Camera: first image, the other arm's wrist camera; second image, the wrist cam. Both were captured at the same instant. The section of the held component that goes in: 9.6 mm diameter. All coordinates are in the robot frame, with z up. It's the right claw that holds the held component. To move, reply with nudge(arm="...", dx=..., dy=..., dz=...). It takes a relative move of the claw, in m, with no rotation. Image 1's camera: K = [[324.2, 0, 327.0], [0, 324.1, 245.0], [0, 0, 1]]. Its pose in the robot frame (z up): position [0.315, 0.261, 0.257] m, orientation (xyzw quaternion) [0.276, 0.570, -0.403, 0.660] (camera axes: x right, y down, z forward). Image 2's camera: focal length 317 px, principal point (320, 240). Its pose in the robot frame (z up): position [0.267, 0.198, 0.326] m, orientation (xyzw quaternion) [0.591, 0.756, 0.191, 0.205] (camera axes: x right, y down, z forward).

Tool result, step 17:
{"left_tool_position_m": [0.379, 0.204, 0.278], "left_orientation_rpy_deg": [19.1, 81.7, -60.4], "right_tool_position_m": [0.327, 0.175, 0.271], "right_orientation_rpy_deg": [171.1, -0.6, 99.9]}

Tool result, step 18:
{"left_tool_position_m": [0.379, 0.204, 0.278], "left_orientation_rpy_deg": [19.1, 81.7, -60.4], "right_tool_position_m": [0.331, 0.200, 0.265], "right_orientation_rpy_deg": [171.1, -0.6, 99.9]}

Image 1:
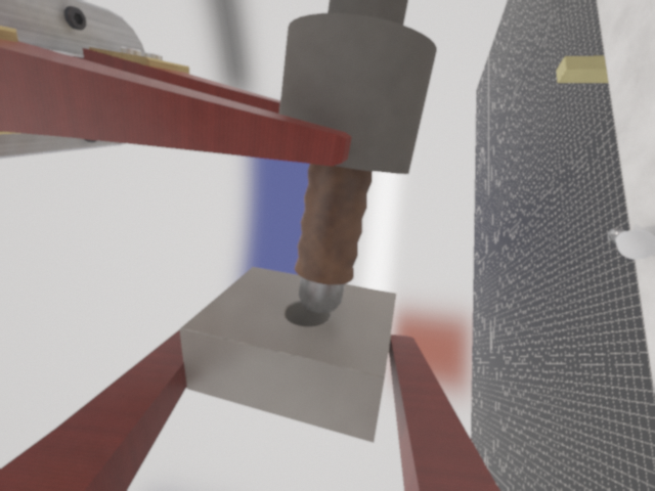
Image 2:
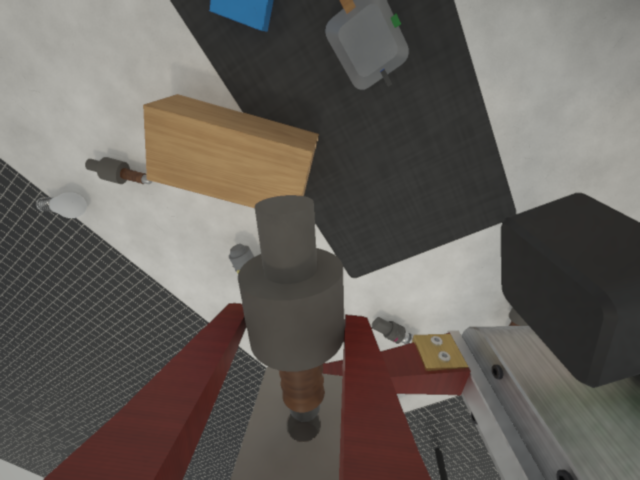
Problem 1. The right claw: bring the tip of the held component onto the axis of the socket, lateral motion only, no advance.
nudge(arm="right", dx=0.000, dy=0.000, dz=0.003)
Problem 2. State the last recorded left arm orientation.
[19.1, 81.7, -60.4]
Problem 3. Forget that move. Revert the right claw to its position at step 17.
nudge(arm="right", dx=-0.004, dy=-0.025, dz=0.006)
